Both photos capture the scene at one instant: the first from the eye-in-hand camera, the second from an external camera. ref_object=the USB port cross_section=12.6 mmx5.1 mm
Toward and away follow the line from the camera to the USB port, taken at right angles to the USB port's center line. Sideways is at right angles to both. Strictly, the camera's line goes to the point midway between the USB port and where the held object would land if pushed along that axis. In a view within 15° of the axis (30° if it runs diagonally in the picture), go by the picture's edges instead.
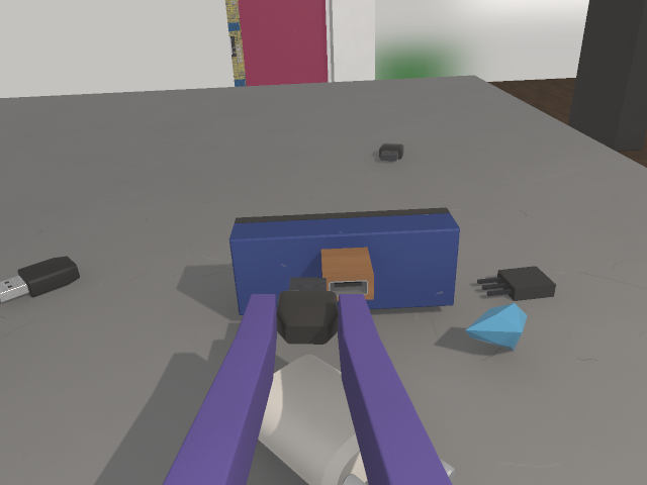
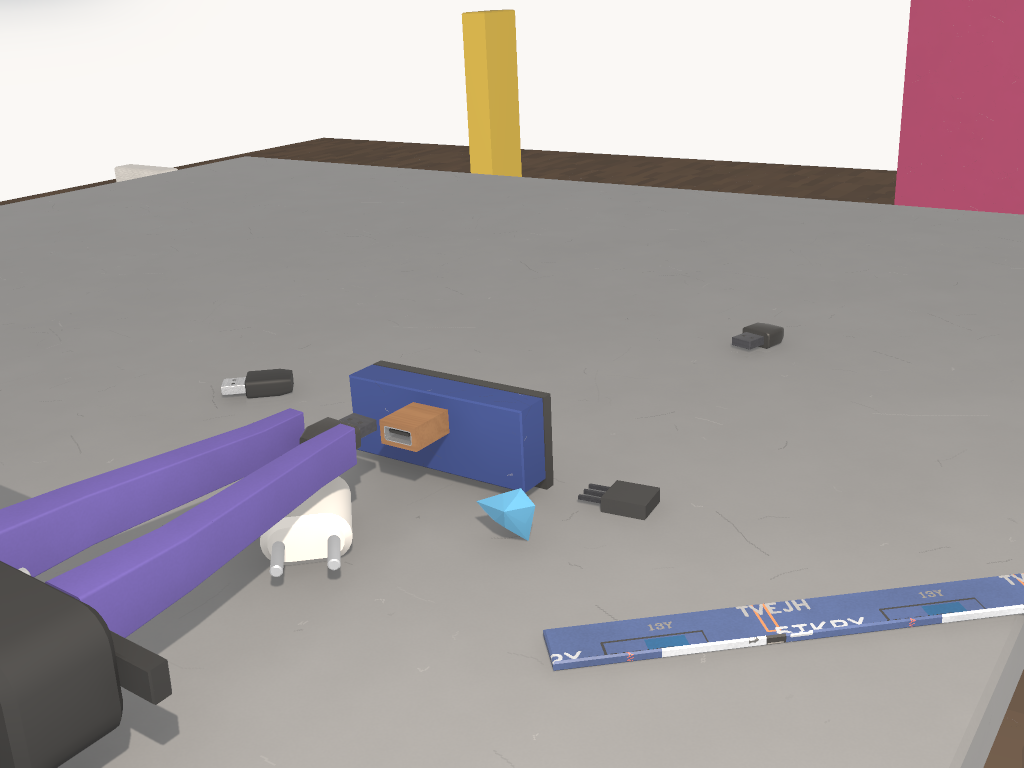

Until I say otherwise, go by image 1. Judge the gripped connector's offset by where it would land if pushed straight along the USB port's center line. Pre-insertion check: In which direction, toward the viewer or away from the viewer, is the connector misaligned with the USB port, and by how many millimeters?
Toward the viewer, 5 mm

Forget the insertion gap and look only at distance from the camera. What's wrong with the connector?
Too close to the camera.

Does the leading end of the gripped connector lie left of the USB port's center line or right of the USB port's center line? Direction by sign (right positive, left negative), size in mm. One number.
-13

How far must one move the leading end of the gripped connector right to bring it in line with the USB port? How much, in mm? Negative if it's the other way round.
13

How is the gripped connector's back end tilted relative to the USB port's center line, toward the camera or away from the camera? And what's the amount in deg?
0°
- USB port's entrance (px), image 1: (348, 288)
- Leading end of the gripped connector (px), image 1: (308, 283)
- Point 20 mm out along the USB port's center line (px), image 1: (353, 322)
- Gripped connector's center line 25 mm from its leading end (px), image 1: (307, 326)
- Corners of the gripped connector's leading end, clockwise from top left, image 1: (290, 277), (326, 277), (326, 288), (290, 288)
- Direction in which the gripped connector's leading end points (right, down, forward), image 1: [0.01, -0.44, 0.90]
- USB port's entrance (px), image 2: (397, 435)
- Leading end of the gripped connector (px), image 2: (365, 421)
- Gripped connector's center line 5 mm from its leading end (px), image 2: (356, 425)
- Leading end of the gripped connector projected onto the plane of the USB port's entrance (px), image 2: (369, 418)
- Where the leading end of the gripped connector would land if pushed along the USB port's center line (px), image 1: (308, 279)

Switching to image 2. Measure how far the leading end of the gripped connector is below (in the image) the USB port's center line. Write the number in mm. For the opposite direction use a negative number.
-11

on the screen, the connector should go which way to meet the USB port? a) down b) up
a

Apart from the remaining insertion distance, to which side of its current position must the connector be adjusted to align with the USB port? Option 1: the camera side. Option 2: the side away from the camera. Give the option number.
1

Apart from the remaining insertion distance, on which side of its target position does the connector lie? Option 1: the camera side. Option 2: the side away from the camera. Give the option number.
2
